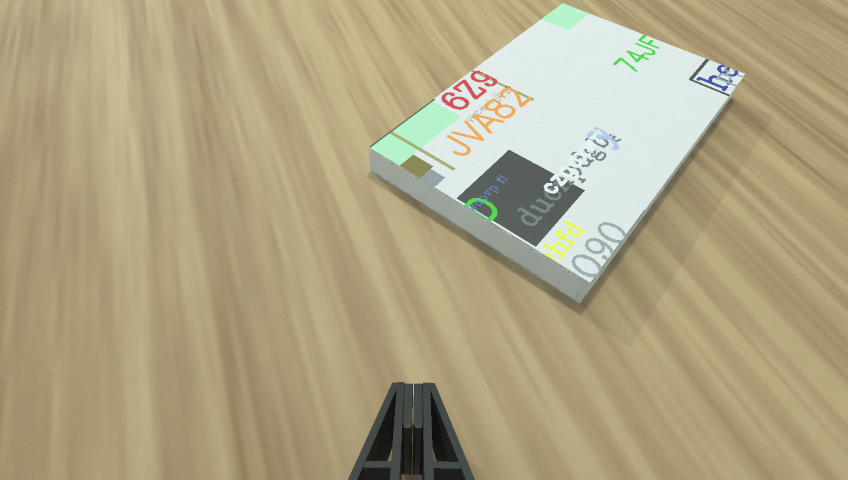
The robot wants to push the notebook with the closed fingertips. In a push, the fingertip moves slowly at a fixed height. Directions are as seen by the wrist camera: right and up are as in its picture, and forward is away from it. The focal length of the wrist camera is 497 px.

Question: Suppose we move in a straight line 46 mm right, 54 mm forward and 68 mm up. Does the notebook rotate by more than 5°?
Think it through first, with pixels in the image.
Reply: The push goes from [413, 405] to [545, 164].
In the image, it goes mostly up.
The center of mass is at [569, 119]. Projected to the push's height, it's at [570, 115].
The push's line passes through the center of mass.
Pushing up, through the center of mass, slides it with almost no turn.
Answer: No.
